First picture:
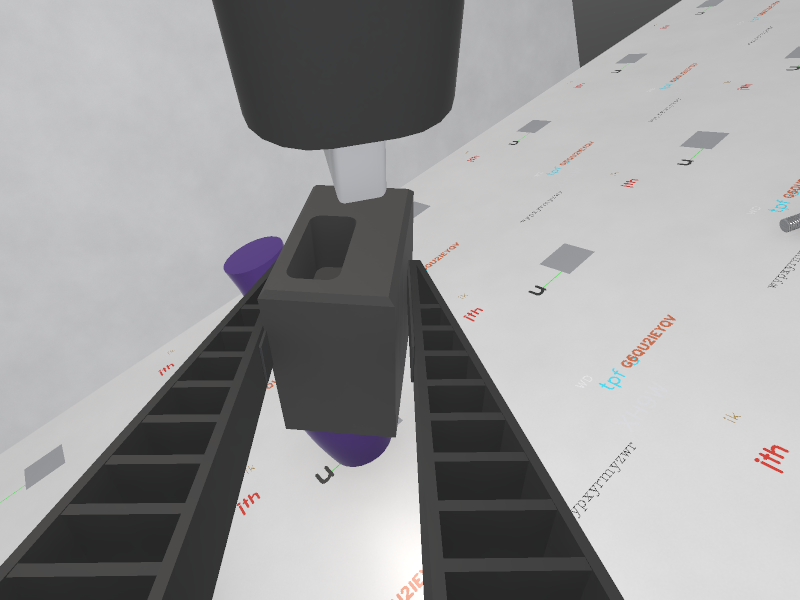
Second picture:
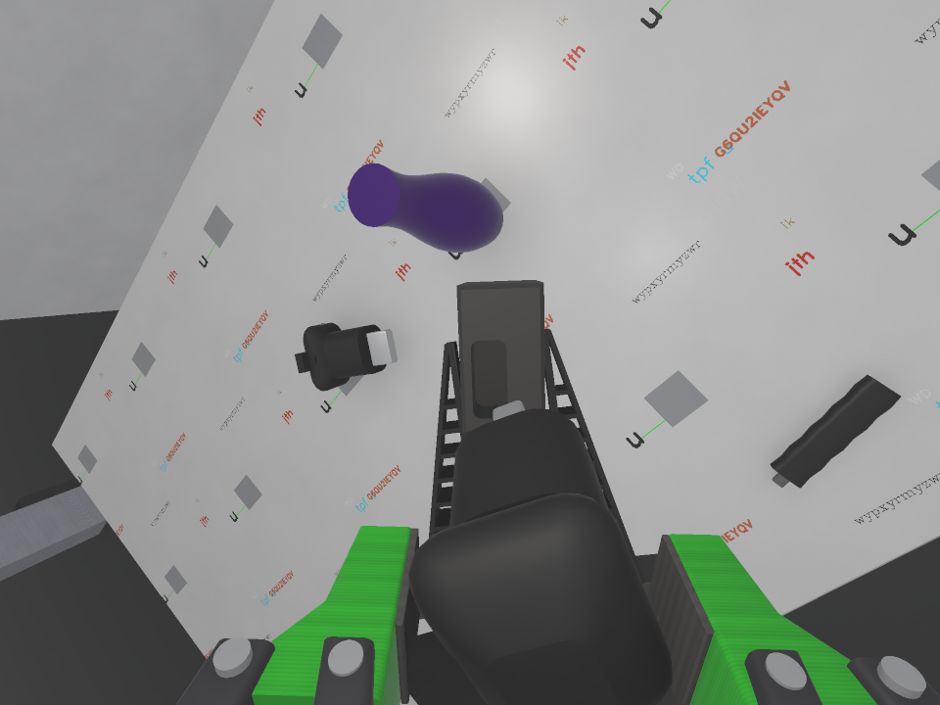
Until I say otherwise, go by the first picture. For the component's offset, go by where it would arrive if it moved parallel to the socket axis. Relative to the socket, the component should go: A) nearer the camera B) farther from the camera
B
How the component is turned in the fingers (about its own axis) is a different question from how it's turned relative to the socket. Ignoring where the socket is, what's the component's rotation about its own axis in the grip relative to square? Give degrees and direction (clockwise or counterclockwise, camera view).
24° counterclockwise
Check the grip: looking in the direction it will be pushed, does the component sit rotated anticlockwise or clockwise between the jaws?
It sits rotated anticlockwise between the jaws.
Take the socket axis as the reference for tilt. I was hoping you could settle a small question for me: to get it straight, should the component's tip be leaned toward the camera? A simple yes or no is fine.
Yes
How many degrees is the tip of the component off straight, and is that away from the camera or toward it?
15°, away from the camera
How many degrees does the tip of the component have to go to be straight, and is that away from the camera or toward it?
15°, toward the camera
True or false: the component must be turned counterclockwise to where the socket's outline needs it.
False
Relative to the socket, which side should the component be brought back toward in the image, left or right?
Left
